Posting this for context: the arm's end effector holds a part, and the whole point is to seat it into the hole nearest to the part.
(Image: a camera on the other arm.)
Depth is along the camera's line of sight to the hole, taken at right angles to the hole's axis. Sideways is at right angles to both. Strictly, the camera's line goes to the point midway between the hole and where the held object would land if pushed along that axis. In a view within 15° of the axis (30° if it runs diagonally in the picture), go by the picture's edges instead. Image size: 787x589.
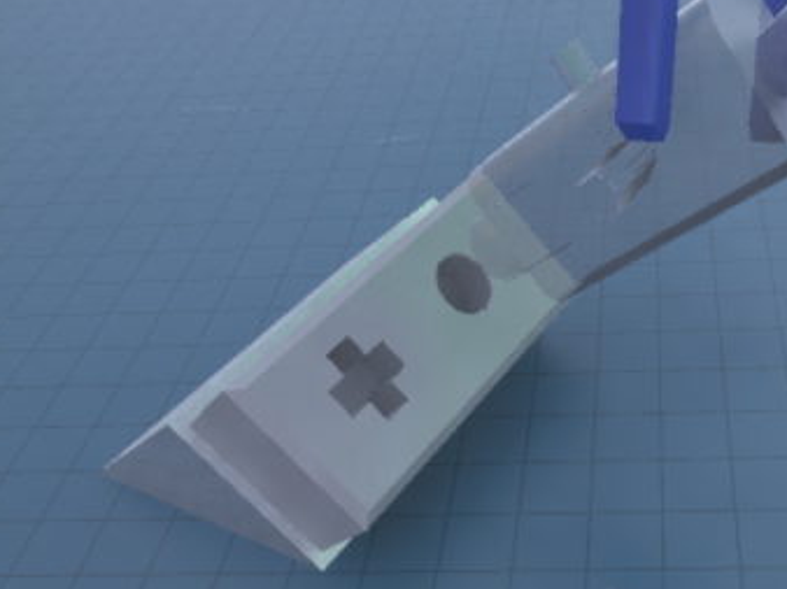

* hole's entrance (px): (464, 283)
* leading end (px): (495, 249)
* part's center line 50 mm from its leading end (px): (747, 84)
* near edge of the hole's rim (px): (445, 299)
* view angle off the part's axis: 49 deg
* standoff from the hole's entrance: 19 mm
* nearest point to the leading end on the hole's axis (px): (523, 236)
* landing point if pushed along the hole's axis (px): (437, 296)
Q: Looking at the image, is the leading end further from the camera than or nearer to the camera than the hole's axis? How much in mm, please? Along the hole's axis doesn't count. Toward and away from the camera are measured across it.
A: nearer, 7 mm
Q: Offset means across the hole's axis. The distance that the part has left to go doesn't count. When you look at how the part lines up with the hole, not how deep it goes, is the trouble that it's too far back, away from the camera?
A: No
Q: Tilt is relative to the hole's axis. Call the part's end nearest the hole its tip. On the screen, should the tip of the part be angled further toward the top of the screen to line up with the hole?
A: No
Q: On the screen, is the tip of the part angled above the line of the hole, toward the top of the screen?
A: Yes
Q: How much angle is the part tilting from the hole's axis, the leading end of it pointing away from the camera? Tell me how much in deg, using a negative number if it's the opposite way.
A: -6
